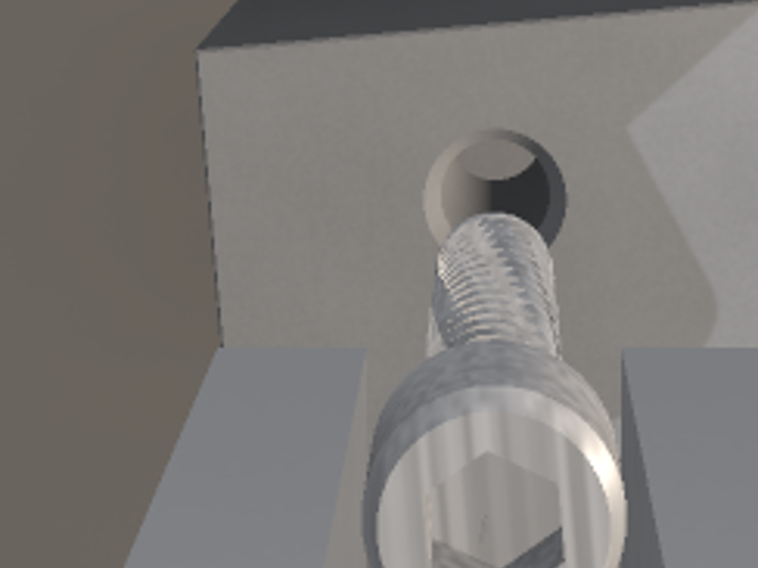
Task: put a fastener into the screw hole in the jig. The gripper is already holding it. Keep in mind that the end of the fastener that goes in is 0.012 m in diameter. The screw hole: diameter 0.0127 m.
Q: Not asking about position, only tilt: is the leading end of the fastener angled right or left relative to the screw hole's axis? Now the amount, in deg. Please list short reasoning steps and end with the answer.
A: Leading end at (493, 267)
30 mm back along its center line: (493, 428)
If it were straight, that would be at (493, 428)
The difference has a component of 0.0 px left
At about 12.72 px/mm, that's 0.0 / 12.72 = 0.0 mm
Its rear end leans asin(0.0 / 30) = 0° that way
Answer: 0 degrees

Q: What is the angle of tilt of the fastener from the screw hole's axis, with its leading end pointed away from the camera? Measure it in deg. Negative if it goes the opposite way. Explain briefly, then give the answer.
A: If it were straight, the fastener would be seen about 23° from end-on
It's seen about 23° from end-on
Its rear end leans 23 - 23 = 0°
Answer: 0
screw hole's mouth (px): (495, 200)
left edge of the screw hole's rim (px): (439, 200)
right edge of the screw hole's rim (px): (550, 200)
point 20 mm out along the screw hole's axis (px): (495, 274)
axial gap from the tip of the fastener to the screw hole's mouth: 17.8 mm
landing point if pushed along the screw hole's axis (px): (493, 202)
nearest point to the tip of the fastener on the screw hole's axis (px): (495, 265)
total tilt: 0 degrees
